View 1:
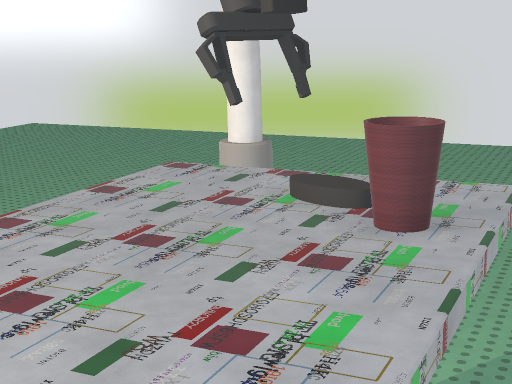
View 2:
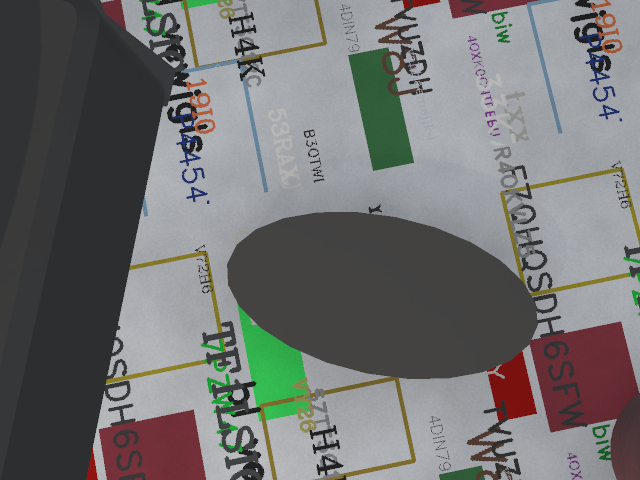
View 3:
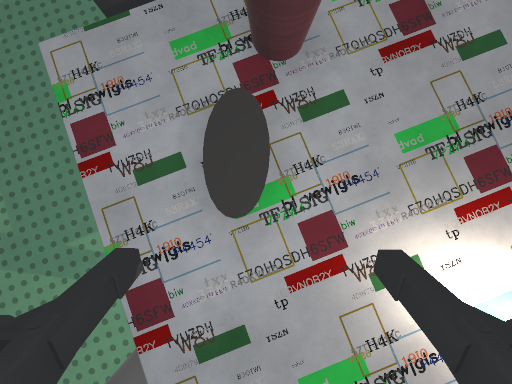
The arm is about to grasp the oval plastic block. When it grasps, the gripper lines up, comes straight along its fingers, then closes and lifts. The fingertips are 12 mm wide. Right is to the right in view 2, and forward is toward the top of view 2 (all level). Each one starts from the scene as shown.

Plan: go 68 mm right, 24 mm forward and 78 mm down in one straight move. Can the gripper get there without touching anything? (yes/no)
yes

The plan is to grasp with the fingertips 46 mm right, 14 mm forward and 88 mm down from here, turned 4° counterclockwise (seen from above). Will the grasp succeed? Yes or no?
No

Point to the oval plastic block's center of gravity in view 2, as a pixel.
[379, 295]

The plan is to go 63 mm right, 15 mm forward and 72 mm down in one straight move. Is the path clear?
Yes

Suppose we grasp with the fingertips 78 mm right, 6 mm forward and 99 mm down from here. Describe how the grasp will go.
It's held firmly, and lifts cleanly.

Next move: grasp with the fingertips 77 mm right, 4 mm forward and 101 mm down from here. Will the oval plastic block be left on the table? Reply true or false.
false

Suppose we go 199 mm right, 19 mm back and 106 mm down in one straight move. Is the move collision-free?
No.

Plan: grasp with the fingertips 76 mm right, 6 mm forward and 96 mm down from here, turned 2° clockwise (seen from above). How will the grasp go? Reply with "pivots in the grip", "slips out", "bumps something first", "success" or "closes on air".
success

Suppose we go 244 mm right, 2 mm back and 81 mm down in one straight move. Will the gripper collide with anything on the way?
Yes

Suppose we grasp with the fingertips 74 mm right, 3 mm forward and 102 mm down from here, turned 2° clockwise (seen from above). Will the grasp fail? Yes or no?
No
